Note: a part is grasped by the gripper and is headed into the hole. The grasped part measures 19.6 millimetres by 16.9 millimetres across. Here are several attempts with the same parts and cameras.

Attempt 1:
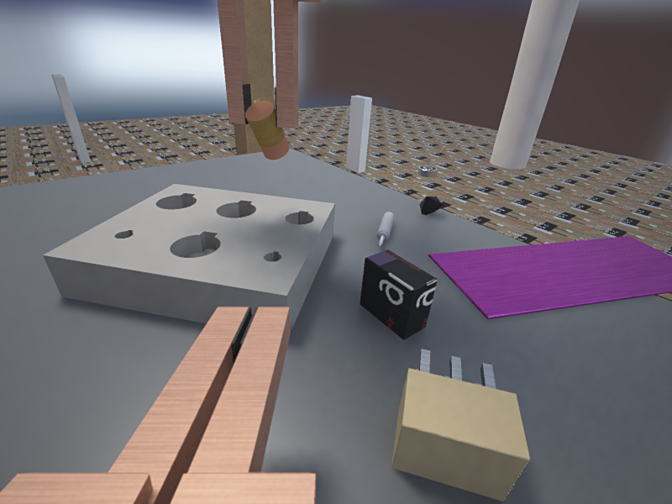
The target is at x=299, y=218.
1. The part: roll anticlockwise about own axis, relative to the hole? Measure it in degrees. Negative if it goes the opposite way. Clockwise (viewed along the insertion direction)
28
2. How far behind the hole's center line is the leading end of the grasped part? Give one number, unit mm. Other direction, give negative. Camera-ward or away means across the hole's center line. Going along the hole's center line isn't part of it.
10.7
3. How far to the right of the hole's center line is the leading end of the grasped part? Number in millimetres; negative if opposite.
-14.1
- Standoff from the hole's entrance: 41.7 mm

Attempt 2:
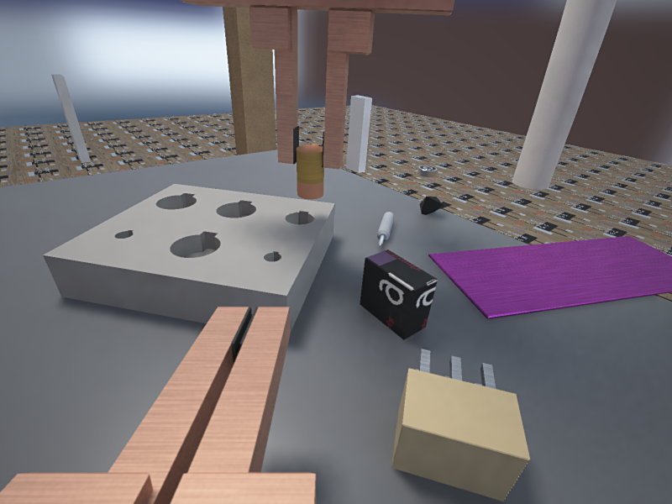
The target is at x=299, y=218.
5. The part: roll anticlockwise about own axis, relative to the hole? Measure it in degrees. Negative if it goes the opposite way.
-1
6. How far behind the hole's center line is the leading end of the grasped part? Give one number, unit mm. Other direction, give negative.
-1.5
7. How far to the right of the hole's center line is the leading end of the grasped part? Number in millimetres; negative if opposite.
6.9
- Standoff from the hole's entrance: 17.6 mm

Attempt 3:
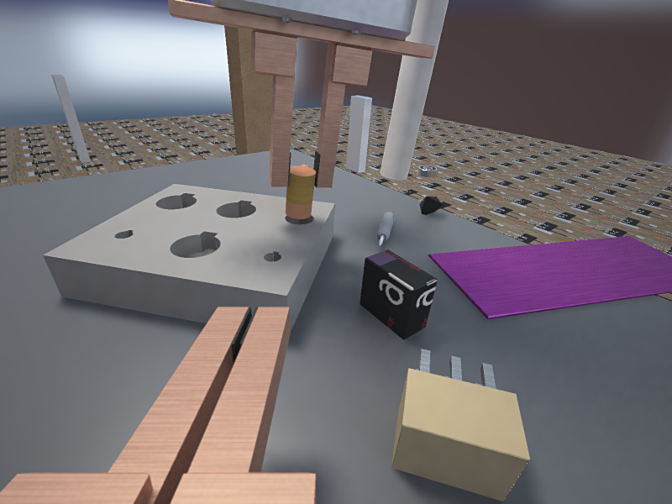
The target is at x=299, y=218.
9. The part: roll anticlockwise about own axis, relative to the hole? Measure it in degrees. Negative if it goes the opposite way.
5
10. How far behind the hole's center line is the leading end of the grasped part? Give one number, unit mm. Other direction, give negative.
-3.1
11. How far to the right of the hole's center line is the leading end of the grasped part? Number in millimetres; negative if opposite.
-0.9
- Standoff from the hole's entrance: 5.1 mm

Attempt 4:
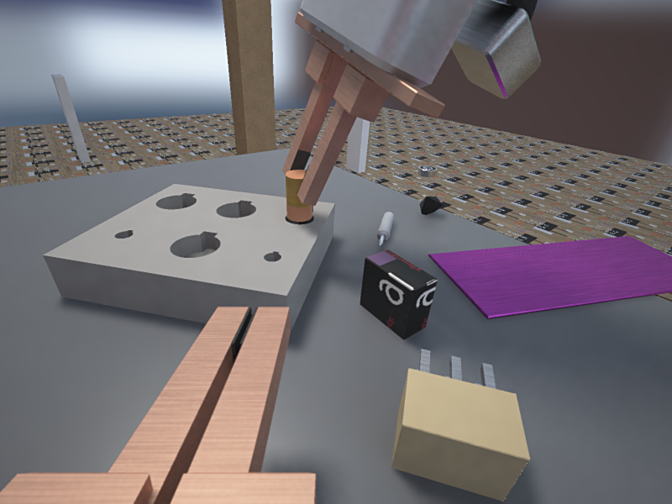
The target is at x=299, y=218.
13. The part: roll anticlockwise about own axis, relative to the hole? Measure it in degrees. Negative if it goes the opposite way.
-29
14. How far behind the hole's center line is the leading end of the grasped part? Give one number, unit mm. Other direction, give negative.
-0.3
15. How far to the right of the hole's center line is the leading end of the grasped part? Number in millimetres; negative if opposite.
-0.1
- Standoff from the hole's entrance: 1.7 mm

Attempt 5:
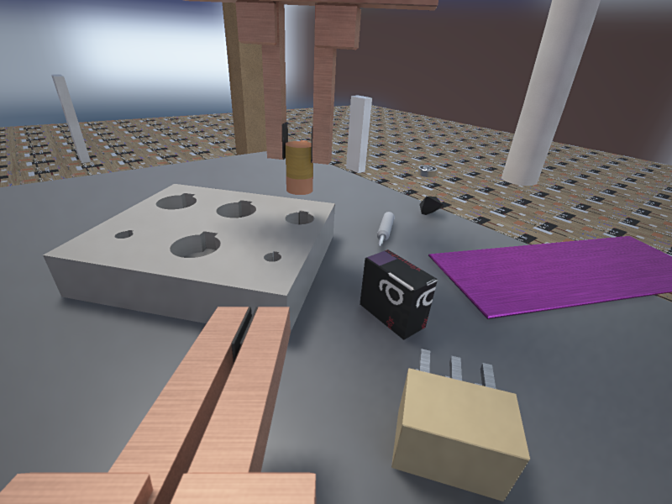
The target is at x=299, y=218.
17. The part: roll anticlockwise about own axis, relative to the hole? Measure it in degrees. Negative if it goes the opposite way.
0
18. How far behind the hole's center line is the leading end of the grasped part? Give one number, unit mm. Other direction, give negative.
0.0
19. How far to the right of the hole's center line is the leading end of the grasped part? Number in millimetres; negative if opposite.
0.0
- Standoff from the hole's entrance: 19.4 mm

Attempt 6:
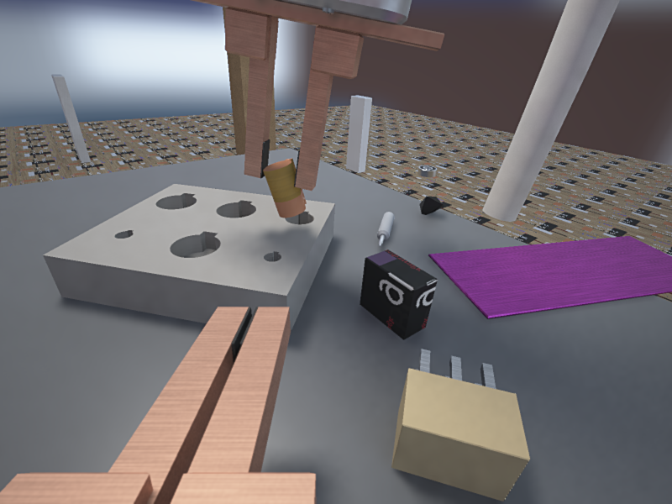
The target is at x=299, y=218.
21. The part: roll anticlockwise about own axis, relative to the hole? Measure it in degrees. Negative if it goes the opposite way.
-25
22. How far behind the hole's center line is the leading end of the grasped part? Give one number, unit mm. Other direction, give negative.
-17.8
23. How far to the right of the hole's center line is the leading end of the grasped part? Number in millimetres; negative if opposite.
-4.5
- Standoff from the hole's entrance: 12.6 mm

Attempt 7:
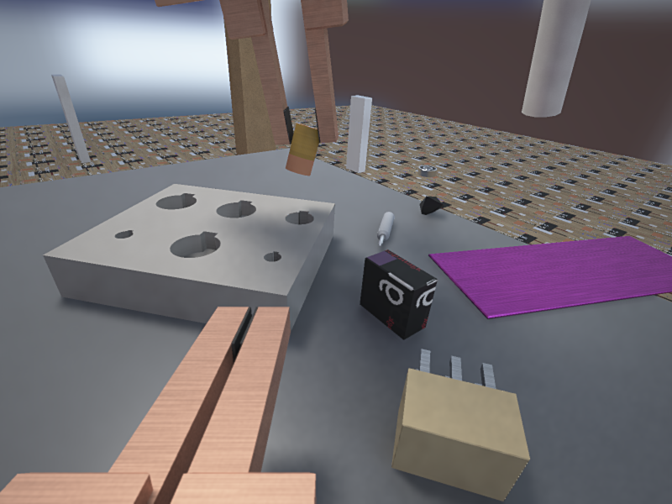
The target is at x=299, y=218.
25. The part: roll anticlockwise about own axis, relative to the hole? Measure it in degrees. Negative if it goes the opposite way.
10
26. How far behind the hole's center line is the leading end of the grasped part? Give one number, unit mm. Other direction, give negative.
11.1
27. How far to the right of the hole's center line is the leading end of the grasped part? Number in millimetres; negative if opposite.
-1.1
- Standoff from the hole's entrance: 27.9 mm

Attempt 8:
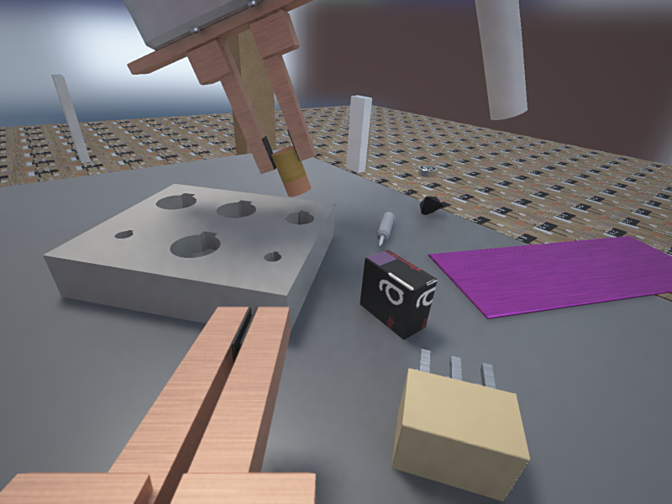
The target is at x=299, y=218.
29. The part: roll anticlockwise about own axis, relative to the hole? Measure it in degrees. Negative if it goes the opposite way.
6
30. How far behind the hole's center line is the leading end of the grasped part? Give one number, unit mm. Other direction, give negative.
13.2
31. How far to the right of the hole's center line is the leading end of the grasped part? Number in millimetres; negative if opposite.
0.0
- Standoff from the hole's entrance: 13.6 mm
